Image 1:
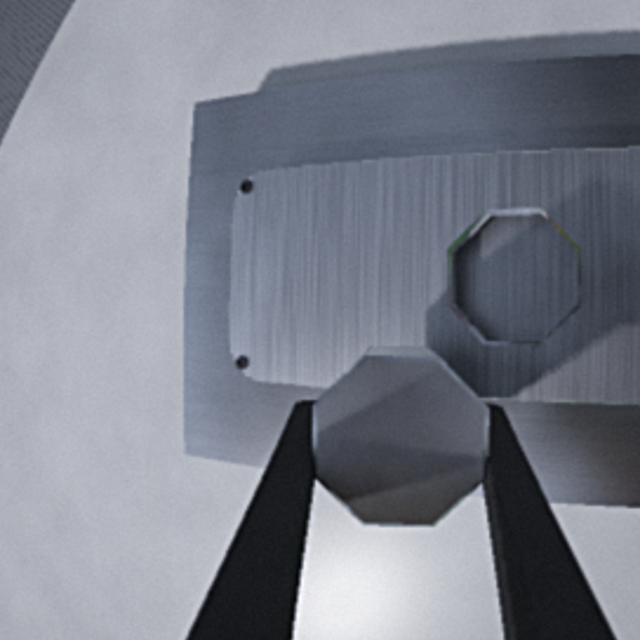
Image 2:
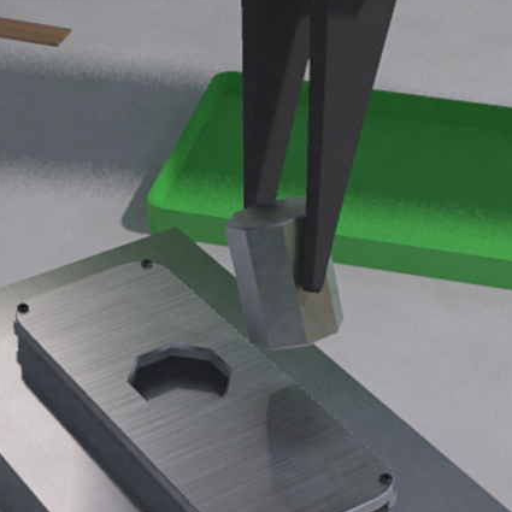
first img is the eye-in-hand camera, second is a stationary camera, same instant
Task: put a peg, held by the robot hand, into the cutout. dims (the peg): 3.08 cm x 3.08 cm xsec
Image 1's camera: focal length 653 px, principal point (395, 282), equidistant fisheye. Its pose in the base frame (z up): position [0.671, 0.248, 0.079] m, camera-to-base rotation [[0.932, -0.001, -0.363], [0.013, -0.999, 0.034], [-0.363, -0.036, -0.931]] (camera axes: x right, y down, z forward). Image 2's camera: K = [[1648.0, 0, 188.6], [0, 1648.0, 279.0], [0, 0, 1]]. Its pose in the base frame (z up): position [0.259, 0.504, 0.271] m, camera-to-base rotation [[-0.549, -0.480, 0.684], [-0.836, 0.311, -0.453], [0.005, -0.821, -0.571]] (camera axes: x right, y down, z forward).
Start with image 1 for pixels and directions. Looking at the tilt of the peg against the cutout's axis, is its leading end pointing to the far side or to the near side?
far side
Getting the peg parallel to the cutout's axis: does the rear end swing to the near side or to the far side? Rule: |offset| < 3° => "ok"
far side
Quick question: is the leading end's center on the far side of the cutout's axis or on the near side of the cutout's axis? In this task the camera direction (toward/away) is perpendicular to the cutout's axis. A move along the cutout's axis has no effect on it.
far side
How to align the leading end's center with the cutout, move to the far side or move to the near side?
near side
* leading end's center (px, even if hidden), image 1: (397, 409)
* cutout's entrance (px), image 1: (512, 277)
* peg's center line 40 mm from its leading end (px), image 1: (400, 440)
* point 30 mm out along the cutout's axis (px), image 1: (485, 270)
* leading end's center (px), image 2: (297, 332)
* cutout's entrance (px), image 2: (180, 375)
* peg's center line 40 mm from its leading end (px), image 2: (274, 221)
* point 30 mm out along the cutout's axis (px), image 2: (180, 305)
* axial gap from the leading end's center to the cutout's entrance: 20 mm
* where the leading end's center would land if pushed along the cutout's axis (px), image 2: (295, 378)
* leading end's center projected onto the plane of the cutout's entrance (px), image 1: (424, 398)
